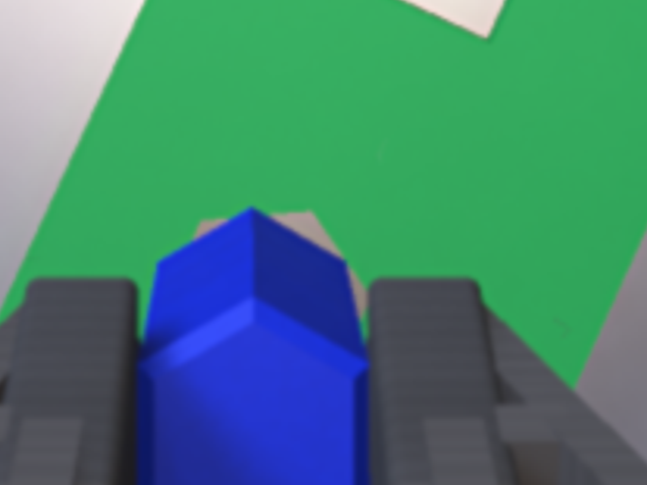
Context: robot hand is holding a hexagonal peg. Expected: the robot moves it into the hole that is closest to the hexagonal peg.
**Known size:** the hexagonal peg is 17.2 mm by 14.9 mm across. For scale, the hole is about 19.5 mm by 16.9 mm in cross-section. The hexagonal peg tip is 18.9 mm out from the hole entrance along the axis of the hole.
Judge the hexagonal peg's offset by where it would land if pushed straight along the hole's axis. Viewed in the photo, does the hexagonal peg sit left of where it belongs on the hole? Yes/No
Yes

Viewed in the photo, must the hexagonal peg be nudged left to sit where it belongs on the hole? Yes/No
No
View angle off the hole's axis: 14°
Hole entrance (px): (264, 312)
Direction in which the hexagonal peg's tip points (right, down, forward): [0.00, 0.04, 1.00]

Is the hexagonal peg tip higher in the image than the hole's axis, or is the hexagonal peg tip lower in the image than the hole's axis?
Higher

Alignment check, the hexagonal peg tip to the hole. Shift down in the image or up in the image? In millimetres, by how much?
Down, 5 mm
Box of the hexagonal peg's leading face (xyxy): [172, 225, 331, 400]
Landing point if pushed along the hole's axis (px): (255, 261)
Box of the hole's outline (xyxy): [160, 212, 369, 413]
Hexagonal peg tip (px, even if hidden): (252, 313)
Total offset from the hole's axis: 5 mm
